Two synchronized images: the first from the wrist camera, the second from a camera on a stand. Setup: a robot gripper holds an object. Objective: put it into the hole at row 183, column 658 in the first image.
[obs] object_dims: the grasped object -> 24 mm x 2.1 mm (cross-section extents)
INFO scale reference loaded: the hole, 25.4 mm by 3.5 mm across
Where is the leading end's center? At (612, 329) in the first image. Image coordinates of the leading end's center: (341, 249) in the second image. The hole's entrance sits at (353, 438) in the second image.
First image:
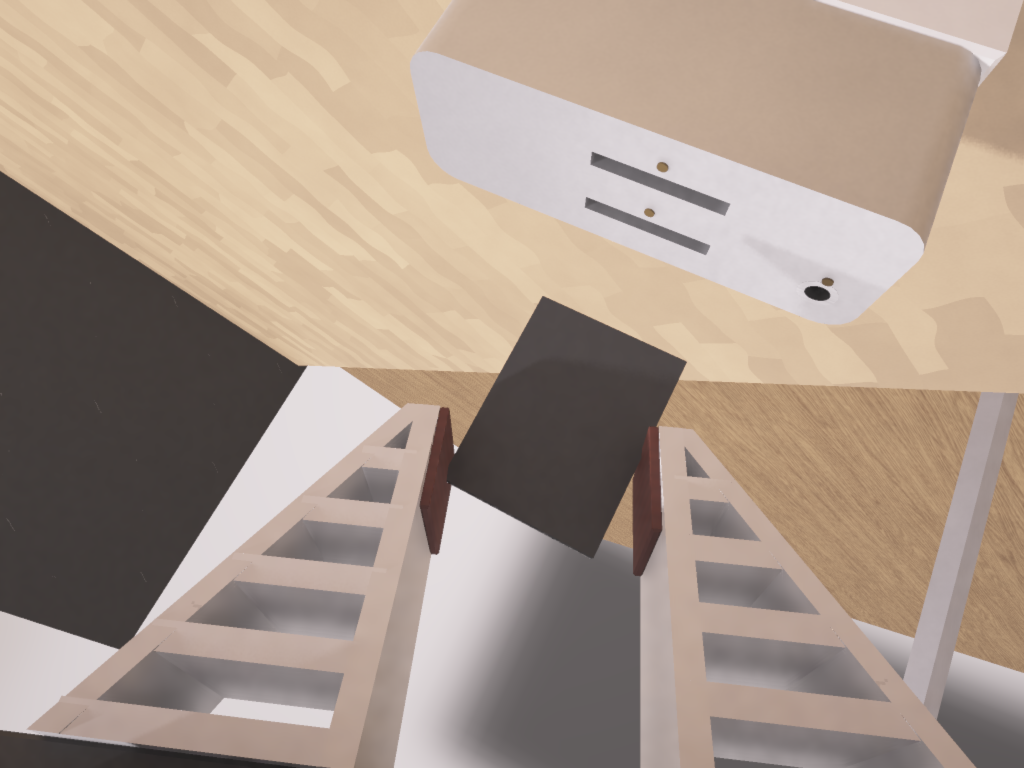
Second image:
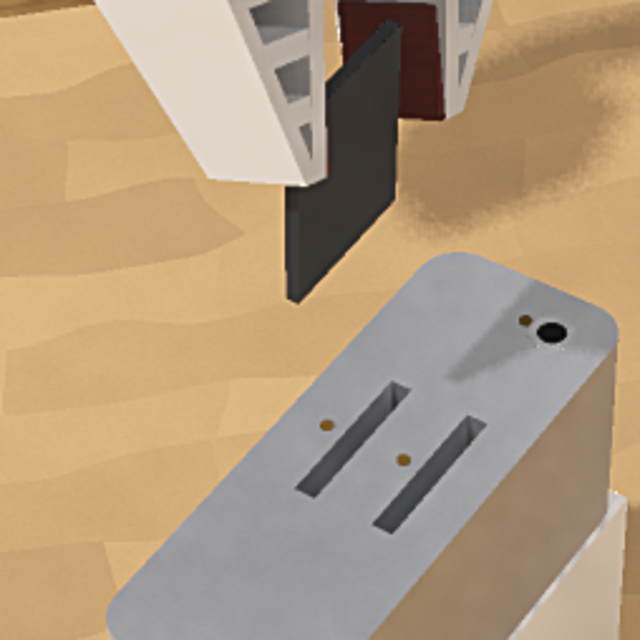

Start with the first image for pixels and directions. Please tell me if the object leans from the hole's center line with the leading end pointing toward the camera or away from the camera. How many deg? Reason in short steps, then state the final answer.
If it were straight, the object would be seen about 65° from end-on
It's seen about 68° from end-on
Its tail end leans 68 - 65 = 3° away from the camera, so its leading end points toward the camera
Answer: 3° toward
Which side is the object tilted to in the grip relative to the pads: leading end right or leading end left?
Right
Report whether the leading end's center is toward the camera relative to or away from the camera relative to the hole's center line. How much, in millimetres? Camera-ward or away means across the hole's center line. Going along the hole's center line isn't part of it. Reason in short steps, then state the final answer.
The first image: leading end at (612, 329), hole at (658, 183)
The second image: leading end at (341, 249), hole at (353, 438)
Let g be the gap along the axis, d the offset away from the first image's camera, and s the offset to the right in the first image
s ≈ 3.9 mm
In the first image it looks 21.7 mm out along the axis: 0.79 g + 0.61 d - 0.01 s = 21.7
In the second image it looks 25.7 mm out along the axis: 0.7 g - 0.46 d + 0.55 s = 25.7
Solving: g = 30.8 mm, d = -4.3 mm
Answer: 4.3 mm toward
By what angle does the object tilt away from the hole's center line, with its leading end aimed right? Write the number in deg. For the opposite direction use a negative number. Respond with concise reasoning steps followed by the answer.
Leading end at (612, 329)
30 mm back along its center line: (522, 506)
If it were straight, that would be at (527, 507)
The difference has a component of 4.7 px left
At about 7.15 px/mm, that's 4.7 / 7.15 = 0.7 mm
Its tail end leans asin(0.7 / 30) = 1° that way, so its leading end points right
Answer: 1
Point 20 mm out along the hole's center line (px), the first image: (612, 275)
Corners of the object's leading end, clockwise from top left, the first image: (542, 294), (687, 361), (684, 365), (543, 300)
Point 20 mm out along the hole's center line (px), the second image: (350, 337)
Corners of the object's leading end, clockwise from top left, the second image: (382, 194), (395, 201), (298, 305), (285, 299)
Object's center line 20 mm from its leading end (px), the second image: (342, 141)
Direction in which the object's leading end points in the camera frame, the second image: [-0.07, 0.60, 0.79]
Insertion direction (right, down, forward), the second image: [-0.03, 0.65, 0.76]
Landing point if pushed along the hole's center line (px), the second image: (347, 409)
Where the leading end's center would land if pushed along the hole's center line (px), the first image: (686, 177)
